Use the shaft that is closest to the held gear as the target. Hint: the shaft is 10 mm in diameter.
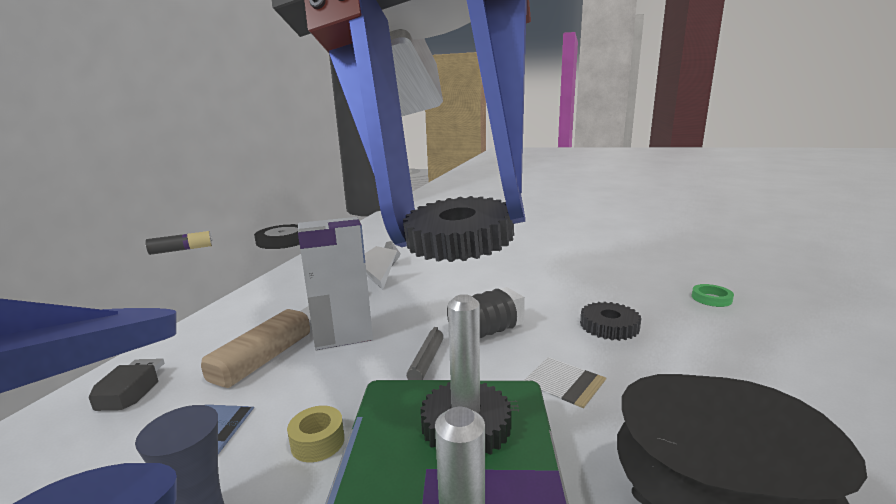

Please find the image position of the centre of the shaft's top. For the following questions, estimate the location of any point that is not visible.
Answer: (463, 298)
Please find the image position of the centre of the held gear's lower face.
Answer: (460, 238)
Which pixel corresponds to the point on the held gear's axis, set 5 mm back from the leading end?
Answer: (458, 222)
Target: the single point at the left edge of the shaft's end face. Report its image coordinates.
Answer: (453, 298)
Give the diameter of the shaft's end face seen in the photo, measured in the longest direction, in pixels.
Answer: 19 px
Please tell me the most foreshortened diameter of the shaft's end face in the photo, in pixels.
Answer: 8 px
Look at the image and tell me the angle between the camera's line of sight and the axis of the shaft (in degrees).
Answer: 65°
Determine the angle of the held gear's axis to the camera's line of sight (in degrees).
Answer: 67°
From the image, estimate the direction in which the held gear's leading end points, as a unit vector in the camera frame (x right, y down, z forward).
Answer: [0.11, 0.90, 0.41]
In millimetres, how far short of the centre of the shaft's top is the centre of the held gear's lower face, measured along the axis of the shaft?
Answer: 21.1 mm
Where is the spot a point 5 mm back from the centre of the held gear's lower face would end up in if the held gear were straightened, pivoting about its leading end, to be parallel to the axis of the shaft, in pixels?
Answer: (459, 221)
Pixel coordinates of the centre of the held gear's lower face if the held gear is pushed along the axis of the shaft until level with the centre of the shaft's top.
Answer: (461, 303)
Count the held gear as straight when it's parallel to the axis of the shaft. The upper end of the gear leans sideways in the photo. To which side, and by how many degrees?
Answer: Left, 5°
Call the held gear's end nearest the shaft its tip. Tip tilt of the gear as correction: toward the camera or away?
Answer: As correction, the tip should be tilted 5° toward the camera.
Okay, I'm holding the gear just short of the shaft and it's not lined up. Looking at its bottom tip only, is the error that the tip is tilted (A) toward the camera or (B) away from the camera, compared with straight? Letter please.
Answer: B
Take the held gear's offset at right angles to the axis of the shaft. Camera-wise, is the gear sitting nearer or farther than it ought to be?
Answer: nearer
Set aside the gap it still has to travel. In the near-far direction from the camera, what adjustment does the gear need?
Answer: Move it farther from the camera.
